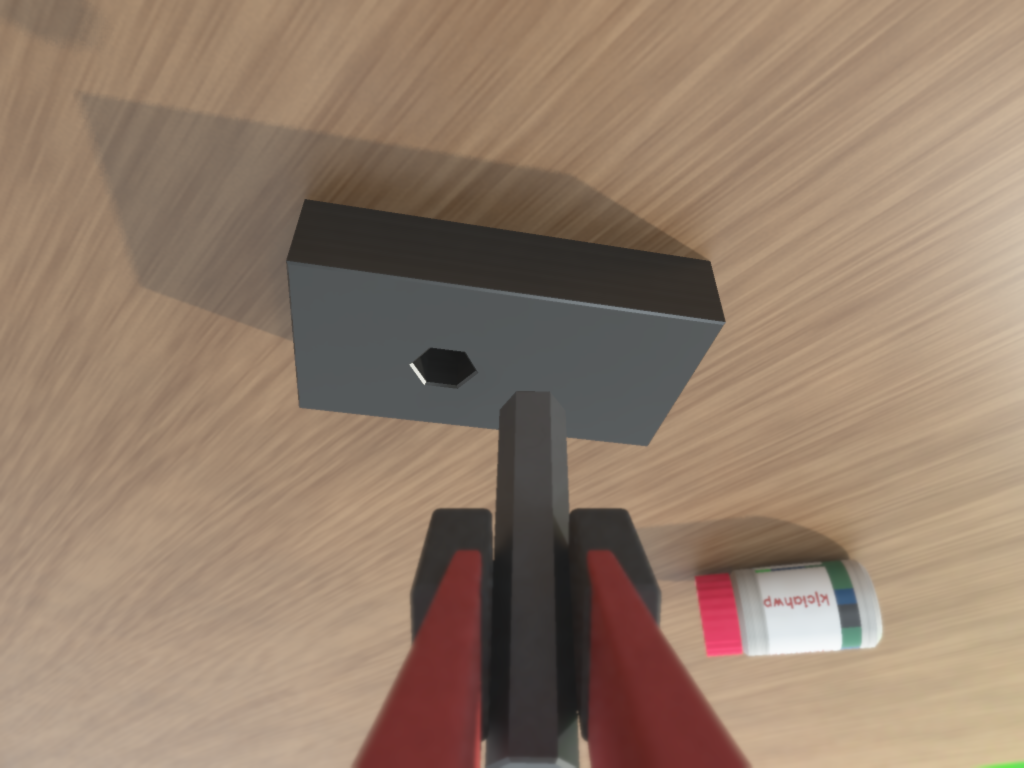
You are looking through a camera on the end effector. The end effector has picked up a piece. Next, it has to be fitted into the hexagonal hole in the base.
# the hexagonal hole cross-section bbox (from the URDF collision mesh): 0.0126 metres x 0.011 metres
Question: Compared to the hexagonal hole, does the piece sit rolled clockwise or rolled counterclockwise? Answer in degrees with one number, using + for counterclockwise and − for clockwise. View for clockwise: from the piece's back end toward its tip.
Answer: 11
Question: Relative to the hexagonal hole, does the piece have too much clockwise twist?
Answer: No.
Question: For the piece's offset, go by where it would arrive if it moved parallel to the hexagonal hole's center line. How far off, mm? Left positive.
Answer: -16 mm
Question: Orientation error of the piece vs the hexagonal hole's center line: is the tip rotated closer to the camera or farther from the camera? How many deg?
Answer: Farther, 4 degrees
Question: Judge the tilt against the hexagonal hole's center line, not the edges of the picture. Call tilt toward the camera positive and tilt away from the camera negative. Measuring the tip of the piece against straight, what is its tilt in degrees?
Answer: -4°
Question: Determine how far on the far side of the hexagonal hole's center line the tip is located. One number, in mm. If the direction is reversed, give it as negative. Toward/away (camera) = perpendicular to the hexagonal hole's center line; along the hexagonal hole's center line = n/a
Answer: -15
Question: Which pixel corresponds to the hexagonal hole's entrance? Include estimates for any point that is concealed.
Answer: (444, 368)
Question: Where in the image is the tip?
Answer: (532, 408)
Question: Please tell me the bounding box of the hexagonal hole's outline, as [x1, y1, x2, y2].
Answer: [414, 349, 474, 386]
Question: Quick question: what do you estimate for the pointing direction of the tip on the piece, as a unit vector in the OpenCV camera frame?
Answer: [0.02, -0.75, 0.67]
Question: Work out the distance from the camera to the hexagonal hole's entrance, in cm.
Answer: 13.9 cm
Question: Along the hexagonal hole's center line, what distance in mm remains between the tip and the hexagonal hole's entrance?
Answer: 20 mm
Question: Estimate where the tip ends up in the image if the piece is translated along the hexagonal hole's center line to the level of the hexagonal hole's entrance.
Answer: (531, 320)
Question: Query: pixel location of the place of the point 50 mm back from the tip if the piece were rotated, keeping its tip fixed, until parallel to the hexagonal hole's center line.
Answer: (537, 741)
